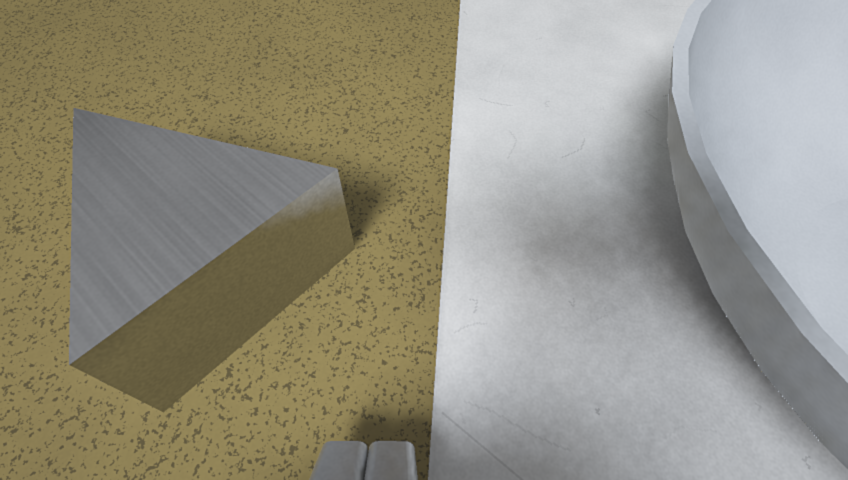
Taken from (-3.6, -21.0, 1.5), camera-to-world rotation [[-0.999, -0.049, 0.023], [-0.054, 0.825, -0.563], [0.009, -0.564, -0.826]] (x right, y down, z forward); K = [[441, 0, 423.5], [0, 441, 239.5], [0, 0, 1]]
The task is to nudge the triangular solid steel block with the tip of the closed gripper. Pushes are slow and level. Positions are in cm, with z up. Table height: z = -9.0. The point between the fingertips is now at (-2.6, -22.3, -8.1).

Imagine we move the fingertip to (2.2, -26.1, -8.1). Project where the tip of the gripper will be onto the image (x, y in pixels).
(196, 276)

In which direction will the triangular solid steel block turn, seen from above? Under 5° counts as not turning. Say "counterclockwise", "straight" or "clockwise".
clockwise

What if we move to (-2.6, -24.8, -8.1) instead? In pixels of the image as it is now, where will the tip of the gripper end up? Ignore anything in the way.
(382, 338)

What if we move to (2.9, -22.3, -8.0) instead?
(94, 443)
